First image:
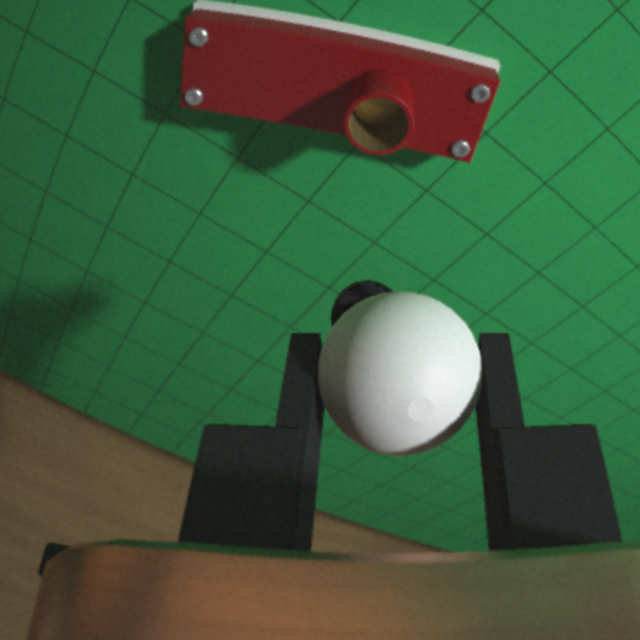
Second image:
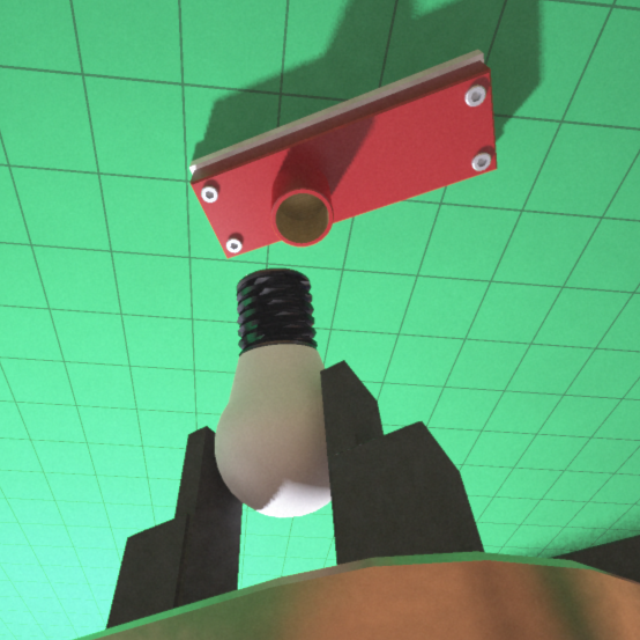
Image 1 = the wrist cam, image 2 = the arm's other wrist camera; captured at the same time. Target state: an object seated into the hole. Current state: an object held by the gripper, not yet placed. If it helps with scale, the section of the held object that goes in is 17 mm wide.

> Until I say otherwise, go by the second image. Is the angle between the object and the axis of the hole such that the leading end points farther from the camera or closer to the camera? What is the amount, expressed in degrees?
closer, 30°
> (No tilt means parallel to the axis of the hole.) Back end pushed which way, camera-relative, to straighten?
Toward the camera.
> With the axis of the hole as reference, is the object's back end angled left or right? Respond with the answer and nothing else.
right
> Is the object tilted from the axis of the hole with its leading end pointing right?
no
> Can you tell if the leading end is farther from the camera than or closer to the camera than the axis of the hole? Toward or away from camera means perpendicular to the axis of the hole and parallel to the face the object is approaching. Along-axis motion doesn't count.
closer
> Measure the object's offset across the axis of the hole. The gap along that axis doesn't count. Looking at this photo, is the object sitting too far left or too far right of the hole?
It's sitting too far left.
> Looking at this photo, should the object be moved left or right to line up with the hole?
It should be moved right.
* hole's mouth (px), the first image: [378, 125]
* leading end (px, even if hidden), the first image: [366, 314]
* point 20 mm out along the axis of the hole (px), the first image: [376, 157]
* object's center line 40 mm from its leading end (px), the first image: [406, 385]
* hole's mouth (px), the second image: [302, 219]
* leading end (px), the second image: [273, 284]
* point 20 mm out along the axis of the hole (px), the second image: [304, 249]
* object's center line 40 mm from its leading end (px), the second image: [287, 468]
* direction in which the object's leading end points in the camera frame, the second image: [-0.07, -0.96, 0.29]
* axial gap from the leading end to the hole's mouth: 62 mm
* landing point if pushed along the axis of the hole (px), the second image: [276, 173]
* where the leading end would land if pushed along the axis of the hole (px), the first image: [375, 174]
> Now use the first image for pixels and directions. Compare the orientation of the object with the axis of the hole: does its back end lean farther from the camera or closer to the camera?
closer
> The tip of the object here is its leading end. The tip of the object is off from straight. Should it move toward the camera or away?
toward
